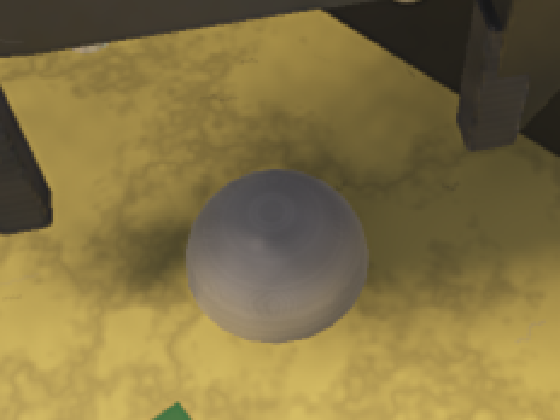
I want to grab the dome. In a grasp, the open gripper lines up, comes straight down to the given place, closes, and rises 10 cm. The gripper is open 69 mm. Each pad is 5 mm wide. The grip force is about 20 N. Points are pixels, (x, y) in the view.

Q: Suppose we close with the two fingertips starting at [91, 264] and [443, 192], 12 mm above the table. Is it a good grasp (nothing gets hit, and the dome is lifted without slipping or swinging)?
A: No
